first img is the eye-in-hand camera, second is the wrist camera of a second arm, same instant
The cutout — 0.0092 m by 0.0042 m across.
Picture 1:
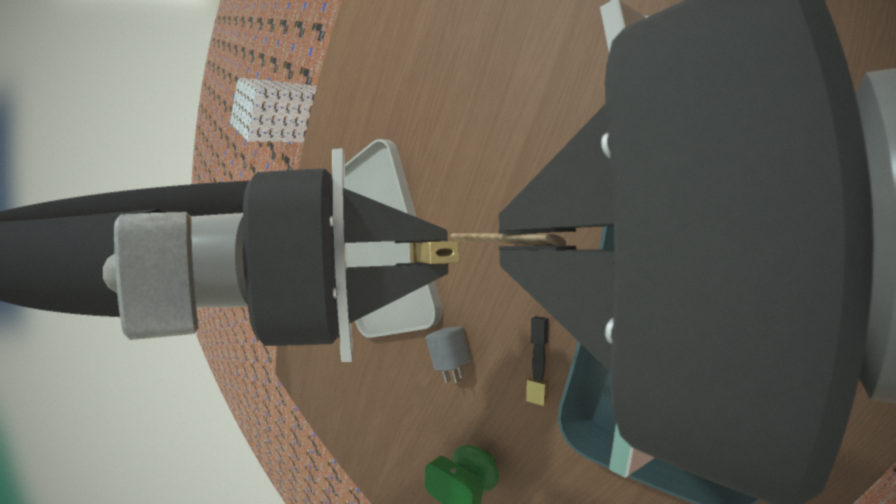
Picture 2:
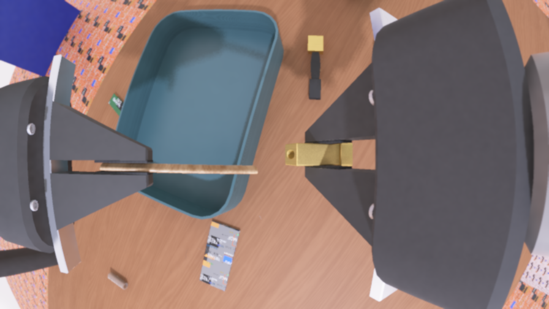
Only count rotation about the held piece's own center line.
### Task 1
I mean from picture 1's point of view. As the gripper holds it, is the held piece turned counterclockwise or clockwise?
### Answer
clockwise
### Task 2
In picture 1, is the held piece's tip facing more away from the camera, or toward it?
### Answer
away
